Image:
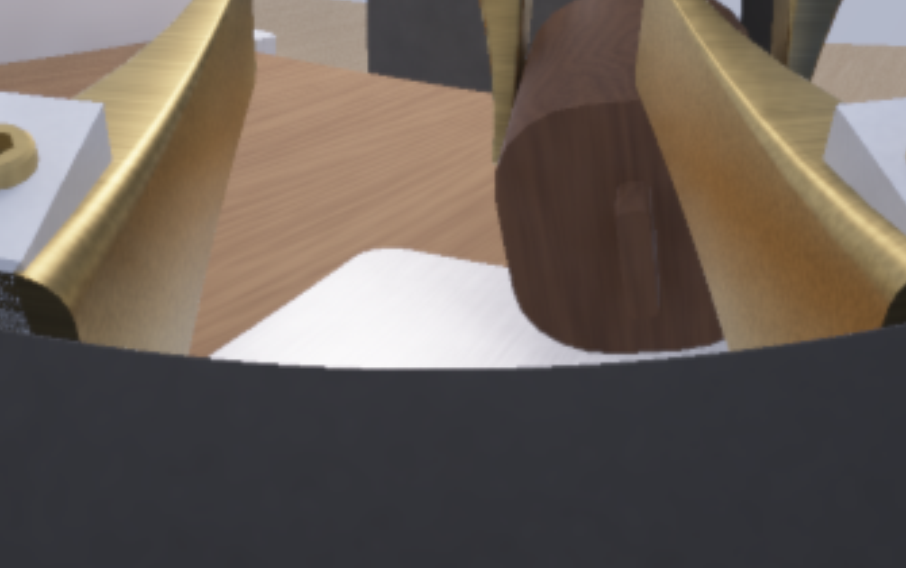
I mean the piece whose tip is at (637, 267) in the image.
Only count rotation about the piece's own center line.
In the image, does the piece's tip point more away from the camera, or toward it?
toward
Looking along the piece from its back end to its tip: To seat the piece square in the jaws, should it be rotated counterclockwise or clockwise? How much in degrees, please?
11° counterclockwise
